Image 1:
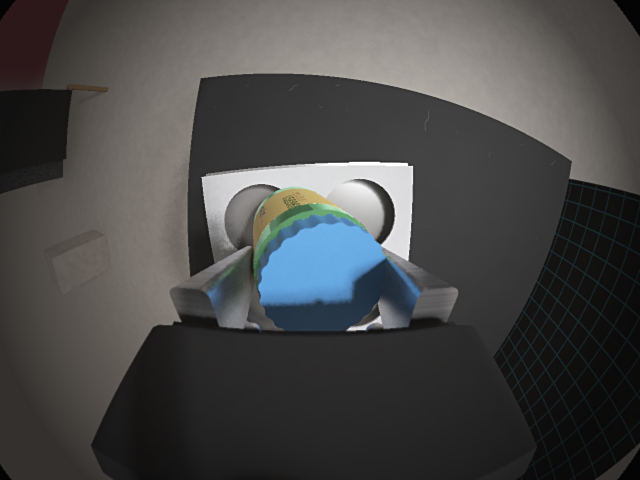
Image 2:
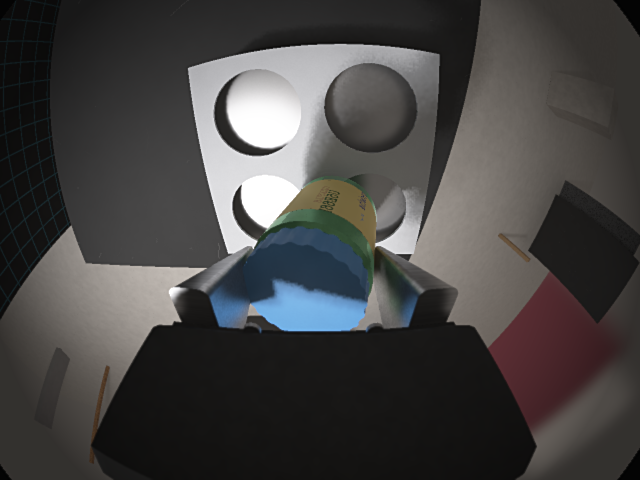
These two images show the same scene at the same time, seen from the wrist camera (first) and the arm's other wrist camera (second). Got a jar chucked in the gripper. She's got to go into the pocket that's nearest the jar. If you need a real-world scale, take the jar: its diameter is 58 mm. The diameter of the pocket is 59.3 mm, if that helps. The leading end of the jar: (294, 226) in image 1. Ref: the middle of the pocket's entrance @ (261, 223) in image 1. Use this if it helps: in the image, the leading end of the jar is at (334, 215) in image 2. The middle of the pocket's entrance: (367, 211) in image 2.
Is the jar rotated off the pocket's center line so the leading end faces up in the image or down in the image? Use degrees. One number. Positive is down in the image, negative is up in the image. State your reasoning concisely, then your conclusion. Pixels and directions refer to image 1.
Leading end at (294, 226)
50 mm back along its center line: (309, 255)
If it were straight, that would be at (292, 251)
The difference has a component of 5.8 px down in the image
At about 1.82 px/mm, that's 5.8 / 1.82 = 3.2 mm
Its back end leans asin(3.2 / 50) = 4° that way, so its leading end points up in the image
So: -4
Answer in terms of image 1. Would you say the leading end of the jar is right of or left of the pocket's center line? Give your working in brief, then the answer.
Leading end at (294, 226), pocket at (261, 223)
Gap along the axis ≈ 8.5 mm
Pushed straight in, it lands at (294, 223)
Its miss has a component of 32.6 px right
Scale that way ≈ 1.34 px/mm
Offset = 32.6 / 1.34 = 24.3 mm
So: Right
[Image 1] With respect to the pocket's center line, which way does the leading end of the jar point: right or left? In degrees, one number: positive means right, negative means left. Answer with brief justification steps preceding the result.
Leading end at (294, 226)
50 mm back along its center line: (309, 255)
If it were straight, that would be at (292, 251)
The difference has a component of 17.4 px right
At about 1.95 px/mm, that's 17.4 / 1.95 = 8.9 mm
Its back end leans asin(8.9 / 50) = 10° that way, so its leading end points left
So: -10
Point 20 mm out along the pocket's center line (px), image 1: (257, 230)
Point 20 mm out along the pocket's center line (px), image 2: (371, 226)
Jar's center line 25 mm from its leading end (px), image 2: (327, 232)
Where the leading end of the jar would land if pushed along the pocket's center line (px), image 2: (334, 209)
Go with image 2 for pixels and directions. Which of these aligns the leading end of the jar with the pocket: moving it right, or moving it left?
Right
